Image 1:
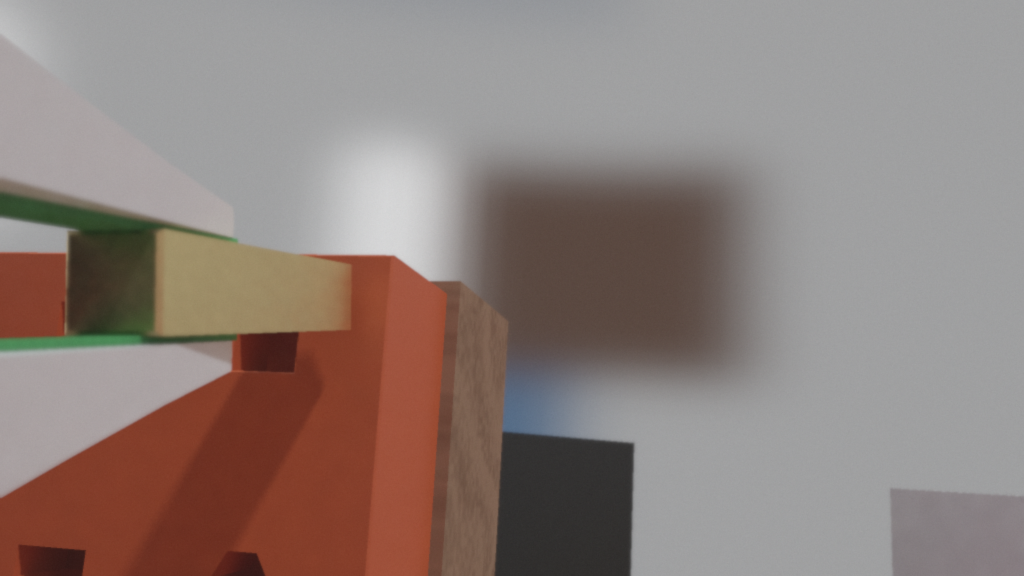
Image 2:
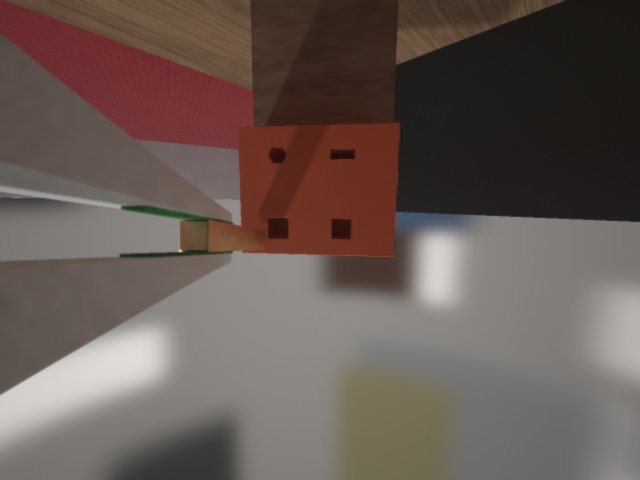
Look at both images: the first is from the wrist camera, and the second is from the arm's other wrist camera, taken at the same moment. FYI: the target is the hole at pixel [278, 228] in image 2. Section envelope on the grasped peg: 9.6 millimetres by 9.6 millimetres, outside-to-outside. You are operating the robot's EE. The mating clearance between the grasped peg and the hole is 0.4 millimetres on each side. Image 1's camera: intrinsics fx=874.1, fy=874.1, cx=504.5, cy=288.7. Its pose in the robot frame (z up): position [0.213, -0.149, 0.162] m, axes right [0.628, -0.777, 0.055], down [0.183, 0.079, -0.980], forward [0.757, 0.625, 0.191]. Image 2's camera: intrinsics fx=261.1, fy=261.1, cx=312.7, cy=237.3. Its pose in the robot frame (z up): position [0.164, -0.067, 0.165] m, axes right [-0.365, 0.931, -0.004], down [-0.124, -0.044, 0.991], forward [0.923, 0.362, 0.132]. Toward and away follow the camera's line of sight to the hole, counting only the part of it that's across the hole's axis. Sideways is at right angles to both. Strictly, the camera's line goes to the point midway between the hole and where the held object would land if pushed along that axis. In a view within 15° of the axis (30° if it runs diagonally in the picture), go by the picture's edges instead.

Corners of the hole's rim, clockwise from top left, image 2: [267, 217], [288, 218], [288, 238], [268, 238]
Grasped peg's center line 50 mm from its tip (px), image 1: [126, 283]
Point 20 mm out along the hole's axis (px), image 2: [267, 232]
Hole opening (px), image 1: [265, 337]
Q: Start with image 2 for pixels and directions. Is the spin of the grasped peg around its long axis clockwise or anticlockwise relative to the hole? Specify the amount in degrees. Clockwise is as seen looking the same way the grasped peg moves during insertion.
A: Anticlockwise, 1.4 degrees
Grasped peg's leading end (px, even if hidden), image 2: [256, 240]
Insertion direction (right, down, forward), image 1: [0.20, 0.20, 0.96]
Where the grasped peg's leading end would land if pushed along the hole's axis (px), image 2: [259, 239]
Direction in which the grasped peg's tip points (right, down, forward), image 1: [0.15, 0.03, 0.99]
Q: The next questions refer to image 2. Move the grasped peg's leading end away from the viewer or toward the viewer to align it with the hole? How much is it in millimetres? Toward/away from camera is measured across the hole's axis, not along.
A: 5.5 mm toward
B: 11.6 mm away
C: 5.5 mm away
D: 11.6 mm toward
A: D
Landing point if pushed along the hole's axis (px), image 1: [330, 301]
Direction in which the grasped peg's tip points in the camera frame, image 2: [0.15, 0.03, 0.99]
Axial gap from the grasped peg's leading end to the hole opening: 3.6 mm
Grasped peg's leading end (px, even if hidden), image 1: [321, 297]
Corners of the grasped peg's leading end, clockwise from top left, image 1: [293, 268], [349, 267], [348, 326], [293, 326]
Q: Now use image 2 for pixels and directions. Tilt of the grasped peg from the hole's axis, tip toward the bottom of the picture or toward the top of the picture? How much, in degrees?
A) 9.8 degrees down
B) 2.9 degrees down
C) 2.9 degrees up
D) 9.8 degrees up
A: A
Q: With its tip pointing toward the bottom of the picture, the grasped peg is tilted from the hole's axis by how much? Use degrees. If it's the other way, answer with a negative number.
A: 9.8
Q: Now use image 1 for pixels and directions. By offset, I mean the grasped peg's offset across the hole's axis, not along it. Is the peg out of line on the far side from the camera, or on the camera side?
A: On the camera side, 7.8 mm.
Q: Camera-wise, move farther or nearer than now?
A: Farther
